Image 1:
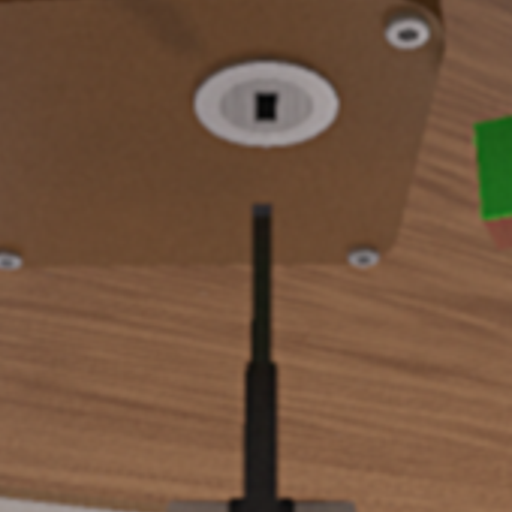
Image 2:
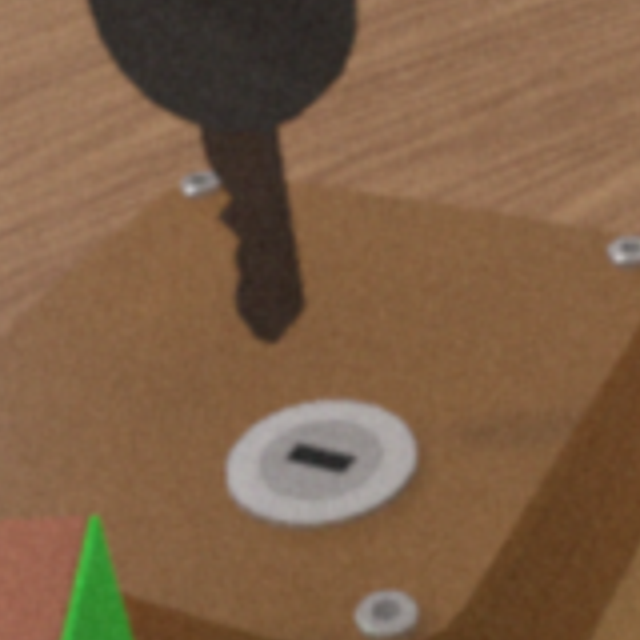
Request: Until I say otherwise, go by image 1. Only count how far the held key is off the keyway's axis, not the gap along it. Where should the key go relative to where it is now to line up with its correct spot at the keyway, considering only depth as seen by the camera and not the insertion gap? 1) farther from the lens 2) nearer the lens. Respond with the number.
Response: 2

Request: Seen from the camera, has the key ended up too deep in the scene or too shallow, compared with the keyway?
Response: Too deep
